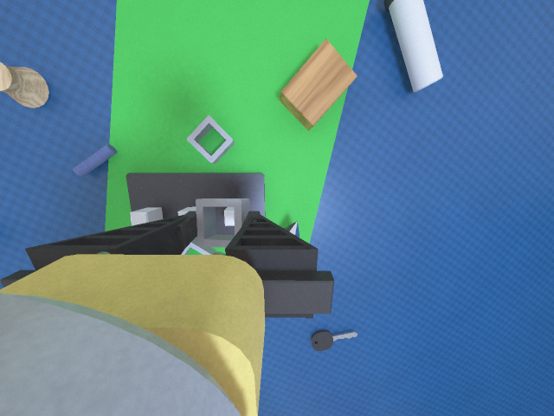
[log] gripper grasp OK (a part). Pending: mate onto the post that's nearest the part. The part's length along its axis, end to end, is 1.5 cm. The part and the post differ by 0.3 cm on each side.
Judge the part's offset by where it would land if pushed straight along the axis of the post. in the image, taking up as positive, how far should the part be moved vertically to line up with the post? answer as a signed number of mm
-7.2 mm
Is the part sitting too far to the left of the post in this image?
No
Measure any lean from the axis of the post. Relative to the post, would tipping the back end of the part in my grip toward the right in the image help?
Yes
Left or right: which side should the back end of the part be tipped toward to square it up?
Right
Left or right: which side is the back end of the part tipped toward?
Left
